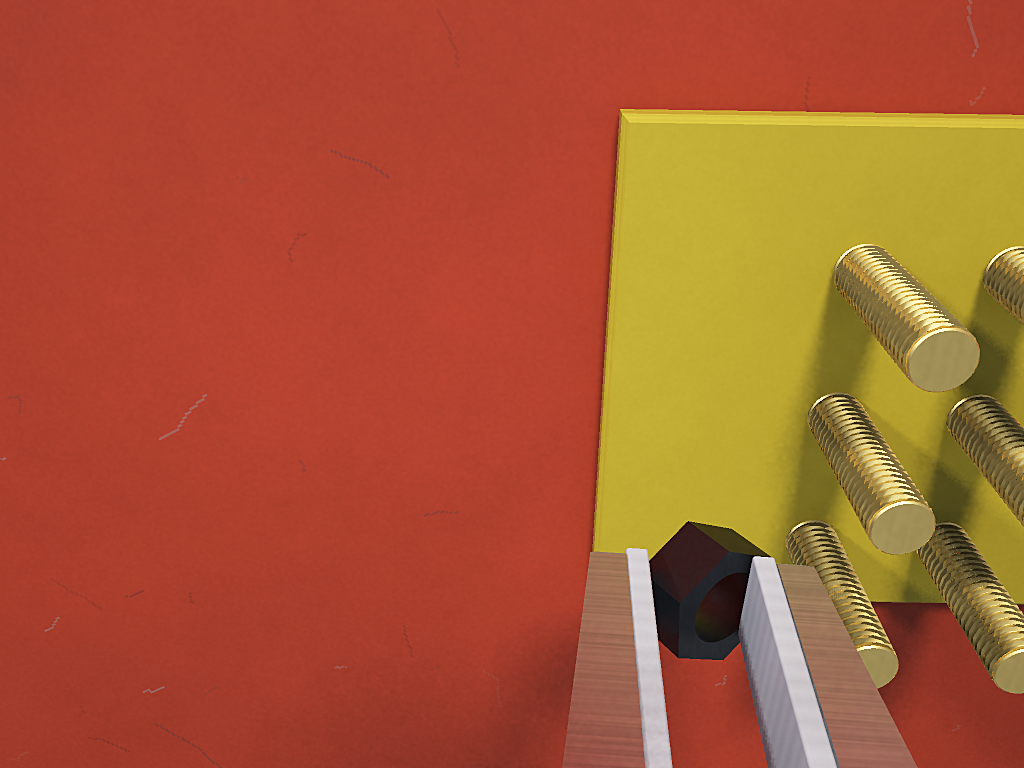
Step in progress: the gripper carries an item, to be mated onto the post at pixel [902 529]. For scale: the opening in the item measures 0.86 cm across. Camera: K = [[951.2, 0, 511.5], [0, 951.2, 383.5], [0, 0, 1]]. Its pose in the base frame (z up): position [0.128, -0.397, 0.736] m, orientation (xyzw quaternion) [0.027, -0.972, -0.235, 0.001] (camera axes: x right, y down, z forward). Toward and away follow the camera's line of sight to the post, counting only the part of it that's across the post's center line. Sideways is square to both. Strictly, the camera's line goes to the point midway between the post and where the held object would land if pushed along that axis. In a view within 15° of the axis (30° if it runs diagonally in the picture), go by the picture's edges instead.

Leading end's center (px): [684, 574]
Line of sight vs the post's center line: 41.0°
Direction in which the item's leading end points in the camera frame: [-0.51, -0.37, 0.78]
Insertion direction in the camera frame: [0.01, -0.46, 0.89]
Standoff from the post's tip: 0.67 cm
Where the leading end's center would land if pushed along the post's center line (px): [676, 538]

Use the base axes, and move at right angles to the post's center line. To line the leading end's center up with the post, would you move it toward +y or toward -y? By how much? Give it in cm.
-y, 0.29 cm

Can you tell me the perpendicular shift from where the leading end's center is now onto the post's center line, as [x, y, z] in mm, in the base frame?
[-26.3, -2.9, 0.0]

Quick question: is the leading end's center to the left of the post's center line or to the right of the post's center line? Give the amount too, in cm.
Left, 2.45 cm

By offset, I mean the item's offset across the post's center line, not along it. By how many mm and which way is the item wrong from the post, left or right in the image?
24.5 mm left

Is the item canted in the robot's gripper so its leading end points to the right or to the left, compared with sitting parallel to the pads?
Left

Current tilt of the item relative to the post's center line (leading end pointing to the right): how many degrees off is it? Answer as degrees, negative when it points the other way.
-28.6

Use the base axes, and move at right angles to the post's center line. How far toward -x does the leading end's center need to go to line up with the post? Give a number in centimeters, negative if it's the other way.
+2.63
